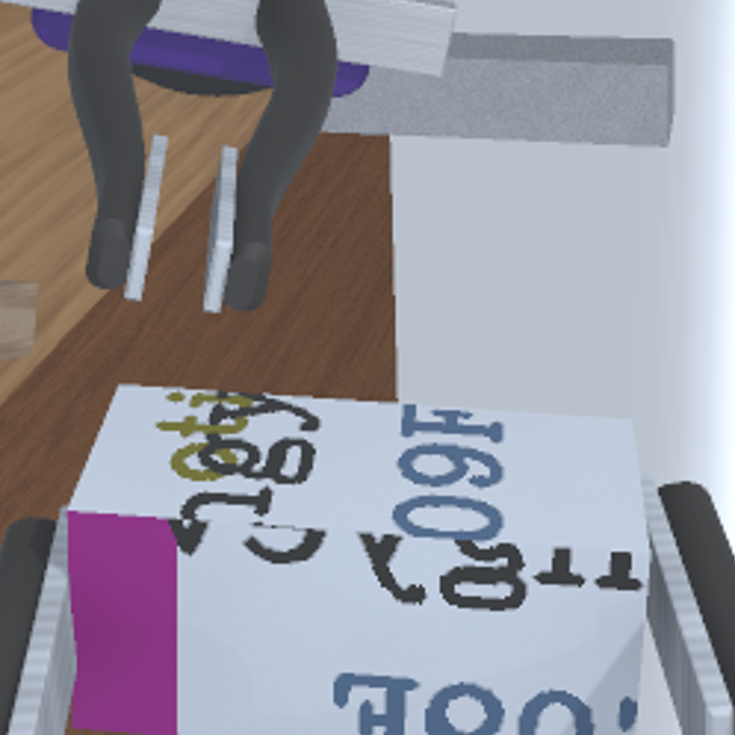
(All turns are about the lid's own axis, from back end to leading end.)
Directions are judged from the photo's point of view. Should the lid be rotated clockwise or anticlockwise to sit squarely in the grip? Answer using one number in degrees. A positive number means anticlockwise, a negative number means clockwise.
4.0
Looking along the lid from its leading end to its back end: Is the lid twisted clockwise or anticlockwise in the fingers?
anticlockwise
